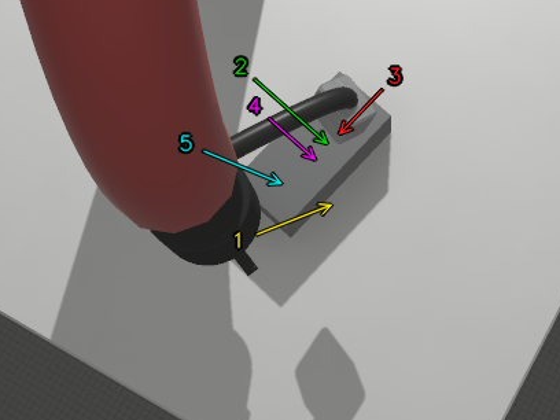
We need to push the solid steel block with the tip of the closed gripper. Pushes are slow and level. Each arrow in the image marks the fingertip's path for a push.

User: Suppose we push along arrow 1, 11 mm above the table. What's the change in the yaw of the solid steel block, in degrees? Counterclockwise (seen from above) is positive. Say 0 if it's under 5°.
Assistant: 17
